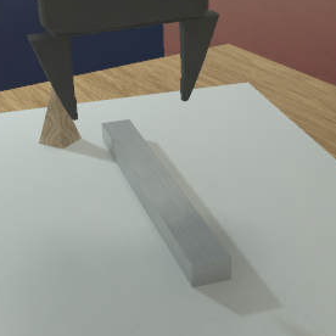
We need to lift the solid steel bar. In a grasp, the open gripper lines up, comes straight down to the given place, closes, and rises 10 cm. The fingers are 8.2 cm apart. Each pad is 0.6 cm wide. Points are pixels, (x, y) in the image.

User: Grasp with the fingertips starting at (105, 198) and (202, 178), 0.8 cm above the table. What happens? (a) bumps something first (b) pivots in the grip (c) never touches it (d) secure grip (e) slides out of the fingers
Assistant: d
